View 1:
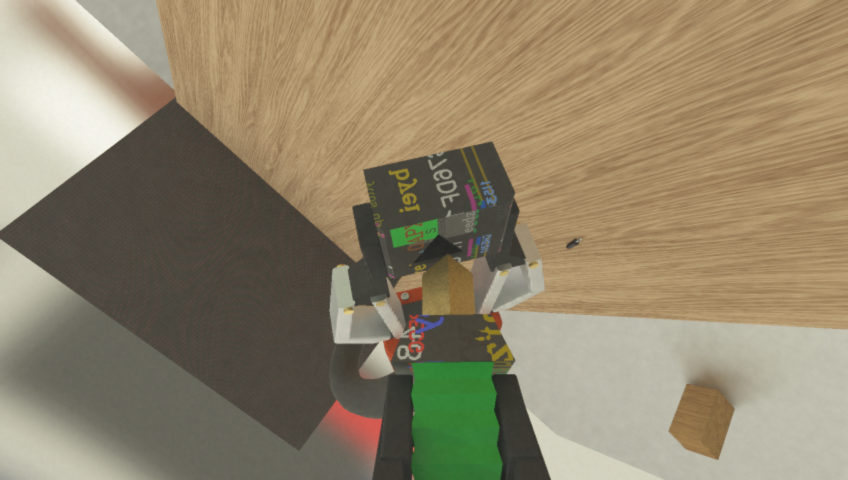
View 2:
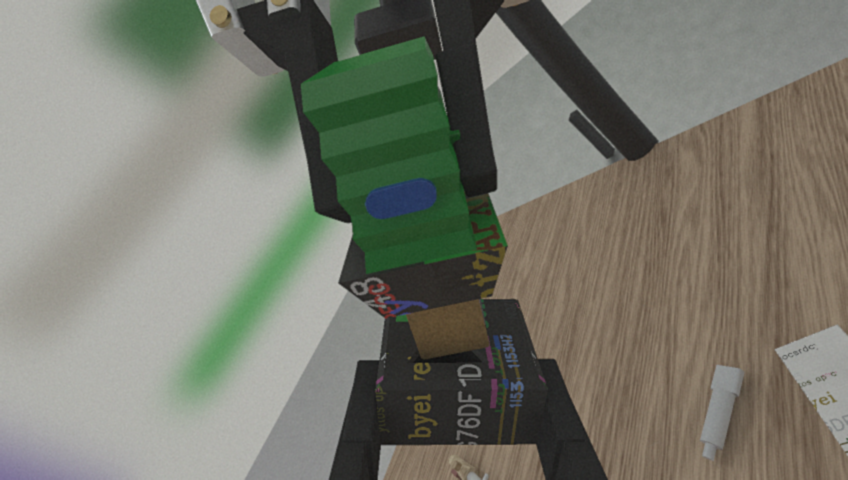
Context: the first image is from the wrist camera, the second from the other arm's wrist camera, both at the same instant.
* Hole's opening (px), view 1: (438, 252)
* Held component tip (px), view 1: (447, 266)
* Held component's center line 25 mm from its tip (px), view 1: (449, 334)
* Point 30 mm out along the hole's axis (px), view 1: (462, 330)
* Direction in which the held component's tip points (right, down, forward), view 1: [0.00, -0.87, 0.49]
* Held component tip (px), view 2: (454, 340)
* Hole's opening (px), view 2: (446, 345)
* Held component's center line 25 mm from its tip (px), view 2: (433, 267)
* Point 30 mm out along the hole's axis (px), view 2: (448, 258)
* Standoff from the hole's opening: 5.0 mm
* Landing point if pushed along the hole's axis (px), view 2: (454, 353)
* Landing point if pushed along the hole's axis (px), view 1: (443, 255)
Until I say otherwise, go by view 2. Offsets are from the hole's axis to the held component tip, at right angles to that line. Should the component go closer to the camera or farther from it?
Farther
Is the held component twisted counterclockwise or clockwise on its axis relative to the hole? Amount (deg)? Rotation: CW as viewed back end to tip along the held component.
0°
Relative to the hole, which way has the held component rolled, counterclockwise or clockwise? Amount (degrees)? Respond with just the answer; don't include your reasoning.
0°
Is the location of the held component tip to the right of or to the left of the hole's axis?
Right
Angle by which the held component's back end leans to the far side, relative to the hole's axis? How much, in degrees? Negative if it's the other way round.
-2
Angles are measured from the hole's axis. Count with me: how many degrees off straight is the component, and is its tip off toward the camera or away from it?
2 degrees, away from the camera.
